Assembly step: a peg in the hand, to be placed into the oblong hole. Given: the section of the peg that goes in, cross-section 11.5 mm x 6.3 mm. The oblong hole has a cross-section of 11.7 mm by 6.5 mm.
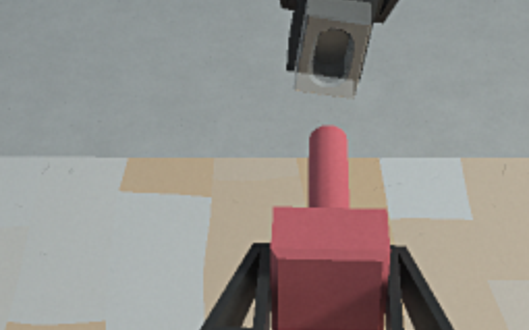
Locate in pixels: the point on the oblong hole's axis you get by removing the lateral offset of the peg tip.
[330, 144]
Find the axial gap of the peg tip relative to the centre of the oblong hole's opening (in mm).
26.4
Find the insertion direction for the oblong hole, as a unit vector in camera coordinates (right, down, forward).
[0.07, -0.60, 0.79]
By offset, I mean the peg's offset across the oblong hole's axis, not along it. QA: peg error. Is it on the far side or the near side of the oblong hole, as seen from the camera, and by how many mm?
Far side, 1.8 mm
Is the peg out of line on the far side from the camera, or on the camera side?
On the far side from the camera, 1.8 mm.
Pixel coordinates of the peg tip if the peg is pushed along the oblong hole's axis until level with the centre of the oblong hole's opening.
[329, 66]
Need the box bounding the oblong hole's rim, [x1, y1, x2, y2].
[311, 31, 351, 84]
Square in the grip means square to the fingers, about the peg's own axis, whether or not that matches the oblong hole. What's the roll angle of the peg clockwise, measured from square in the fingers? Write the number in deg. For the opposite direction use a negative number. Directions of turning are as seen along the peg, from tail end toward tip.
+1
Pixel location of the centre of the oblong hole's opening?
[331, 58]
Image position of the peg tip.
[327, 153]
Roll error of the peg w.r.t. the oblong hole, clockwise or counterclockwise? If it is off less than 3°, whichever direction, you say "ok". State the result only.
counterclockwise
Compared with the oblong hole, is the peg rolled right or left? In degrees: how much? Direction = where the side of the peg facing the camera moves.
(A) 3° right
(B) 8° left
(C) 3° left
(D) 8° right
B
